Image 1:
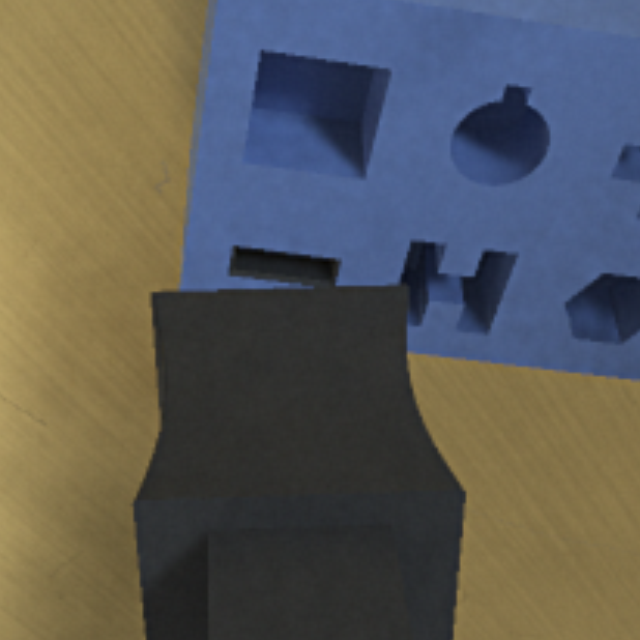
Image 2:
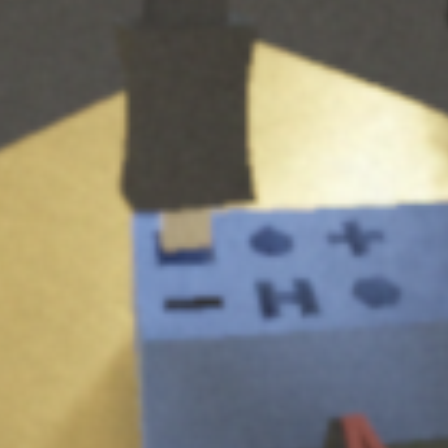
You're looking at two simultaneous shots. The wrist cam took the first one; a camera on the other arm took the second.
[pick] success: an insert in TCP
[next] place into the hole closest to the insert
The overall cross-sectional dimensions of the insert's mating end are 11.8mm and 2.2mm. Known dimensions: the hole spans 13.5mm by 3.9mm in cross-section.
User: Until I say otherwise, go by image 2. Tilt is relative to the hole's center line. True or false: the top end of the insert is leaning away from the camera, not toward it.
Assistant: True

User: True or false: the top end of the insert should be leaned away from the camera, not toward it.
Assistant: False

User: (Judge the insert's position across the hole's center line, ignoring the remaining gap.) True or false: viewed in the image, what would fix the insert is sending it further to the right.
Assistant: True

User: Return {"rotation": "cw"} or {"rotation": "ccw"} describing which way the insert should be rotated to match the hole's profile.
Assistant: {"rotation": "cw"}

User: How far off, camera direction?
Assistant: 4 mm too far from the camera.
